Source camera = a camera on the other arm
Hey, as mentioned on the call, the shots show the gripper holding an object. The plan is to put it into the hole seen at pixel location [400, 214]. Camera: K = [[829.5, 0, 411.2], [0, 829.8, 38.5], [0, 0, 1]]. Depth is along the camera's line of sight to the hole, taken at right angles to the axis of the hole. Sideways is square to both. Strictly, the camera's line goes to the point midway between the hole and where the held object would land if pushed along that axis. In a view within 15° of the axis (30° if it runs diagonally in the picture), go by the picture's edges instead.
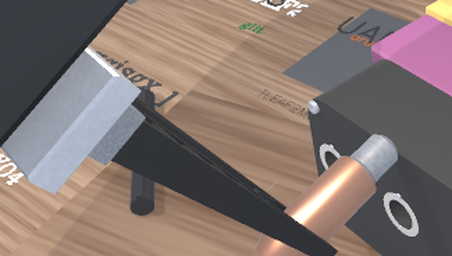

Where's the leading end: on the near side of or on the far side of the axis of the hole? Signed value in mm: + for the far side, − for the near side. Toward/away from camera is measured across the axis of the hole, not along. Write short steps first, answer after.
Leading end at [387, 144], hole at [400, 214]
Gap along the axis ≈ 2.9 mm
Pushed straight in, it lands at [394, 140]
Its miss has a component of 37.1 px to the near side
Scale that way ≈ 1.41 px/mm
Offset = 37.1 / 1.41 = 26.3 mm
Final answer: -26.3
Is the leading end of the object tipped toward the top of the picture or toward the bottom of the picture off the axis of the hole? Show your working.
Leading end at [387, 144]
30 mm back along its center line: [320, 211]
If it were straight, that would be at [311, 196]
The difference has a component of 17.7 px toward the bottom of the picture
At about 3.46 px/mm, that's 17.7 / 3.46 = 5.1 mm
Its tail end leans asin(5.1 / 30) = 10° that way, so its leading end points toward the top of the picture
Final answer: Up
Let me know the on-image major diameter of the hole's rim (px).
35 px
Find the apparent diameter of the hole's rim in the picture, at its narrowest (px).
15 px
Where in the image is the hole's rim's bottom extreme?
[410, 228]
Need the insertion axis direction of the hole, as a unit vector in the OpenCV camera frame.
[0.72, -0.43, 0.54]
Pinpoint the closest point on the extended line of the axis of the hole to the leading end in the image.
[394, 219]
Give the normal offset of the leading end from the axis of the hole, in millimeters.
33.3 mm
